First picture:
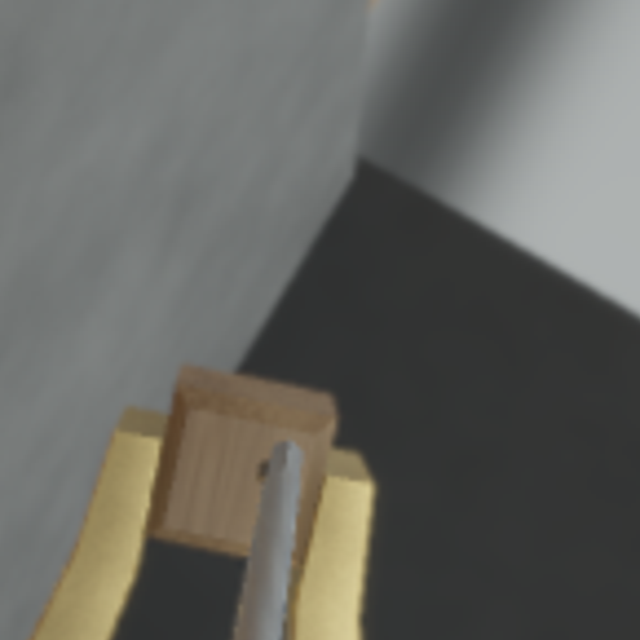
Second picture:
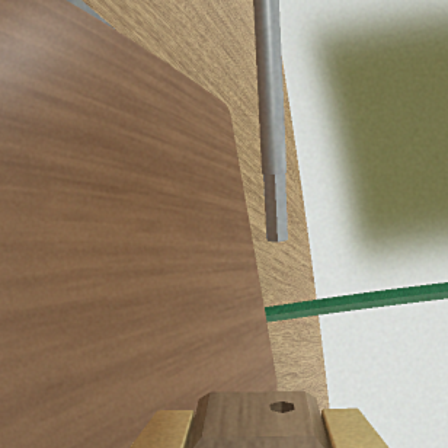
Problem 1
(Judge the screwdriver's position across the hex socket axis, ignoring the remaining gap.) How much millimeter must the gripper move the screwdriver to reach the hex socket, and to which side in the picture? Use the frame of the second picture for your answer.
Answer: 0.9 mm to the right
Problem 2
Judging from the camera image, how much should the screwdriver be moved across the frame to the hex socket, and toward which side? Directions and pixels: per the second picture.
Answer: 0.9 mm toward the right
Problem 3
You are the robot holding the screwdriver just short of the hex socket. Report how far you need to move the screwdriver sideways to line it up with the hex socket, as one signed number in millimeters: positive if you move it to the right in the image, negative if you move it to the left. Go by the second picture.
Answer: +0.9 mm
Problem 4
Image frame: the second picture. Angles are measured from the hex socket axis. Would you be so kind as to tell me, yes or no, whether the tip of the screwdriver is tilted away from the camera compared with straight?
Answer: Yes
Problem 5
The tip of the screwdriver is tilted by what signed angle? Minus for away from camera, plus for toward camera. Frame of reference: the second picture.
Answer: -5°
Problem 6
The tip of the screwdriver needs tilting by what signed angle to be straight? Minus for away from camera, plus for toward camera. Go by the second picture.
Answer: +5°
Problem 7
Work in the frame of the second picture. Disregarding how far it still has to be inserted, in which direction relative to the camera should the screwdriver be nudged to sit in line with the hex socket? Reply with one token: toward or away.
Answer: toward
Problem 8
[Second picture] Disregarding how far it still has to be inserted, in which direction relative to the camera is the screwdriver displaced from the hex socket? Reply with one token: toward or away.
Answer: away
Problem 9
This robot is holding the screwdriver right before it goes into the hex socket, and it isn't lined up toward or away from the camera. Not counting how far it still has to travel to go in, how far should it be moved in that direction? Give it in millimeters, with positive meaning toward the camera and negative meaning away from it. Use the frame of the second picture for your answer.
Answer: +7.8 mm
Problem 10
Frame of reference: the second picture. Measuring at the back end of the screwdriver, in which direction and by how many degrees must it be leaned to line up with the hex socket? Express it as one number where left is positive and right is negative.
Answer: -3°
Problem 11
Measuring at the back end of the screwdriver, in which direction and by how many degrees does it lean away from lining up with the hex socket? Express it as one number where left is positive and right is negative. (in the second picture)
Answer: +3°
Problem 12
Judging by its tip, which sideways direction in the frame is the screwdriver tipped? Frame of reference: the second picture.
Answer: Right
